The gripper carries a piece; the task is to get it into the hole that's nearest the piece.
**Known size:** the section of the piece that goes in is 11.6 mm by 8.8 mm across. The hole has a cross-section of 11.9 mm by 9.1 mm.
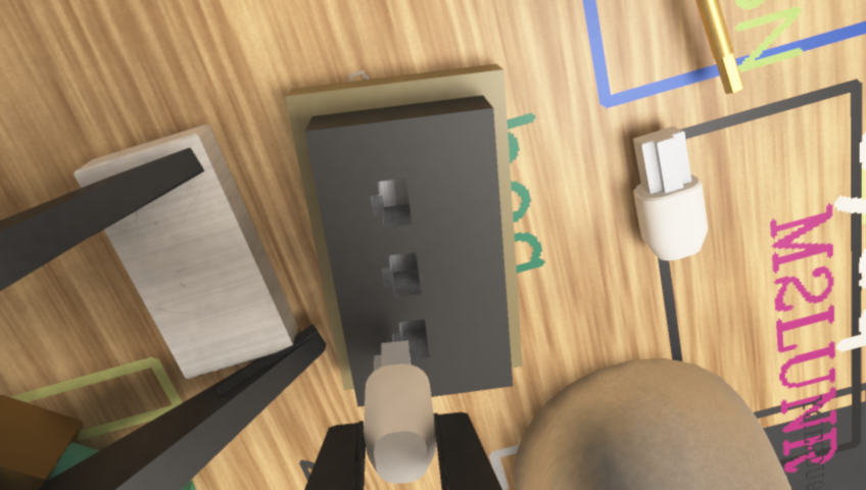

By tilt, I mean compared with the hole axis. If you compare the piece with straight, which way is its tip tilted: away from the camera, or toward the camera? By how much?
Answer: Away from the camera, 2 degrees
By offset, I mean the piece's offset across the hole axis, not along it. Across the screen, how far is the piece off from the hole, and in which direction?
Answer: 5 mm to the left
